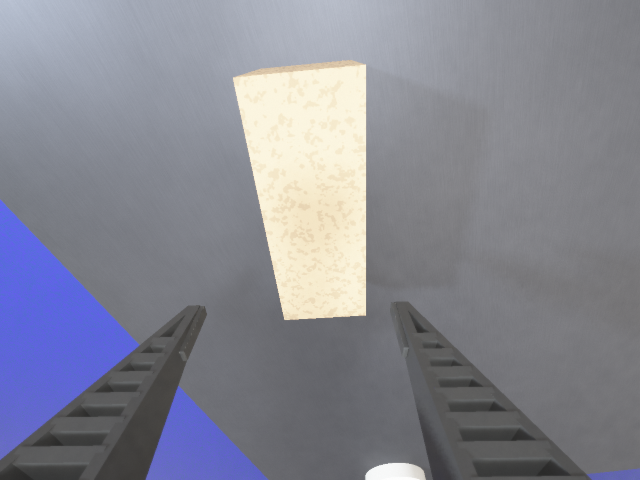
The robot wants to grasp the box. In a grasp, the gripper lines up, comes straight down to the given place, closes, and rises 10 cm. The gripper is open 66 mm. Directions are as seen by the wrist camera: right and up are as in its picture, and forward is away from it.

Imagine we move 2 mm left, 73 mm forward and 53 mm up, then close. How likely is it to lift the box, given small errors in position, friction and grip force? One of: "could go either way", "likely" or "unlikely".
could go either way
